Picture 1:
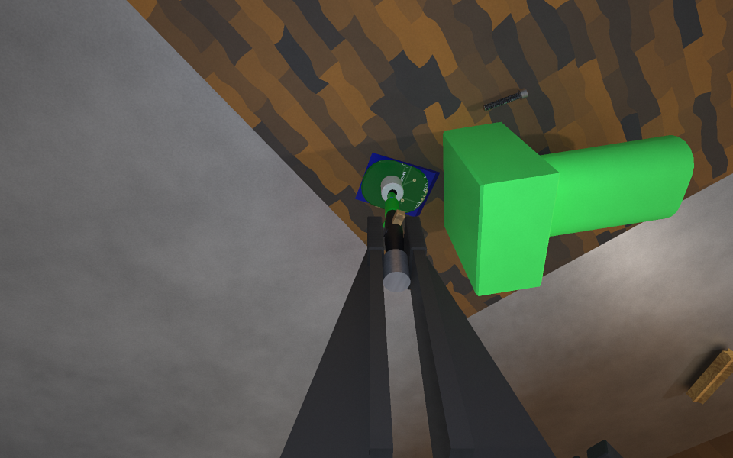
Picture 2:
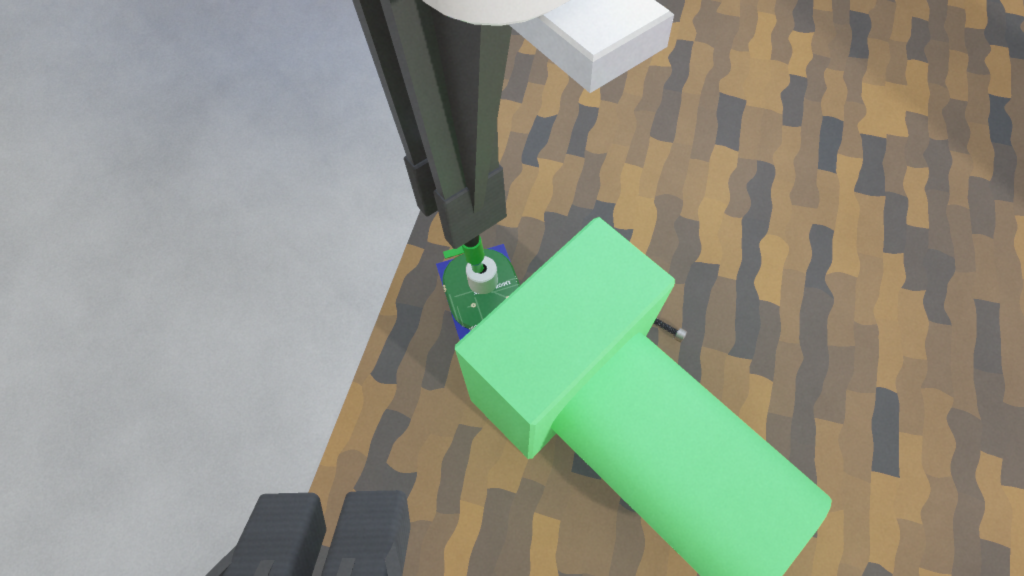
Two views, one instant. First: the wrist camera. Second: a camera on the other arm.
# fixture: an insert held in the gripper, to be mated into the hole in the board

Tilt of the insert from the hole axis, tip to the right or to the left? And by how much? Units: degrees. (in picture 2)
Right, 1.9 degrees
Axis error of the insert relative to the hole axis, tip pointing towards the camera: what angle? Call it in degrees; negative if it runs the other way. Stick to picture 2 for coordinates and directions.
0.5
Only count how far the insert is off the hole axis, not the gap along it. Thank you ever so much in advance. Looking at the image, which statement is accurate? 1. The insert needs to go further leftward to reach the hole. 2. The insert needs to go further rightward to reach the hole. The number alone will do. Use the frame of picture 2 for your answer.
2
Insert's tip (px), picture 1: (391, 195)
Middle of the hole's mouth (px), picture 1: (392, 193)
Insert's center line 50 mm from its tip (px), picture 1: (395, 259)
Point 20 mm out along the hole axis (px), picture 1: (395, 214)
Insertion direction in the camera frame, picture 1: [0.00, -0.53, 0.85]
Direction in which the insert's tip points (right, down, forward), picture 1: [0.02, -0.56, 0.83]
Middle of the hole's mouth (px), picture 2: (481, 268)
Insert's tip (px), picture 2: (477, 268)
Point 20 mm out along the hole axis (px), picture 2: (475, 236)
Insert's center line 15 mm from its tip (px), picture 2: (472, 245)
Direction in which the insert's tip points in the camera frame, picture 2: [0.08, 0.49, 0.87]
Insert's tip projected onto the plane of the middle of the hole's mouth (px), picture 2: (477, 269)
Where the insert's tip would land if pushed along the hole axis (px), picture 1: (391, 195)
